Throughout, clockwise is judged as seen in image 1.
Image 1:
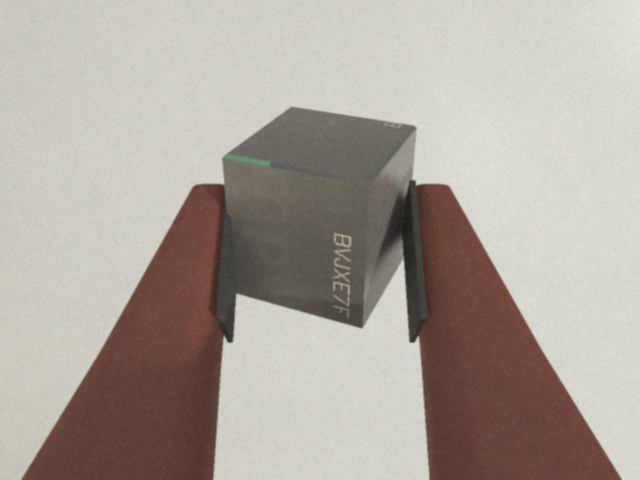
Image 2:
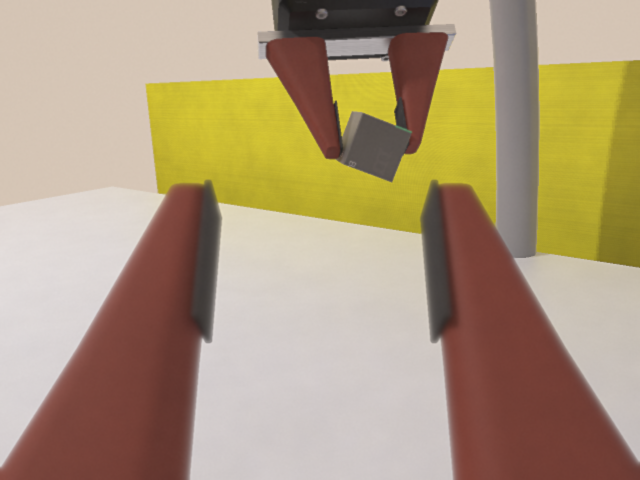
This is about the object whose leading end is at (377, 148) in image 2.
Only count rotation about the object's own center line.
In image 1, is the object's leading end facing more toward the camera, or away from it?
toward
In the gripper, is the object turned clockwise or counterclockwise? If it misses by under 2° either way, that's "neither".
clockwise
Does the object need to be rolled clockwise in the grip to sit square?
no
